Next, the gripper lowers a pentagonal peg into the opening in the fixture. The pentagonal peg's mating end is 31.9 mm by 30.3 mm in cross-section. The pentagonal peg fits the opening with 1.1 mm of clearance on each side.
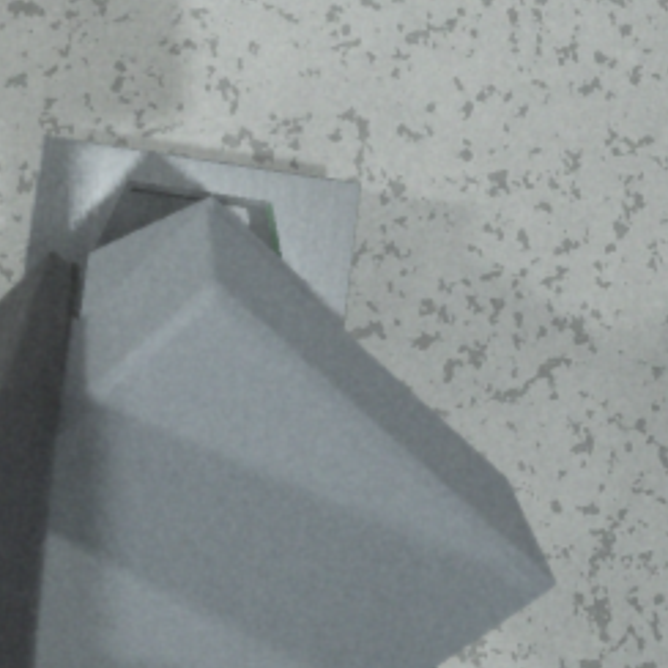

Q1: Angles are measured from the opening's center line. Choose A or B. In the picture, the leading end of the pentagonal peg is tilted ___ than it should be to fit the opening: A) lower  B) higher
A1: B

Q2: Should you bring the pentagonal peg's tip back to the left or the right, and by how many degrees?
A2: The left, 5°

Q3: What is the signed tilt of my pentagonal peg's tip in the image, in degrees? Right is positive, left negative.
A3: 5°
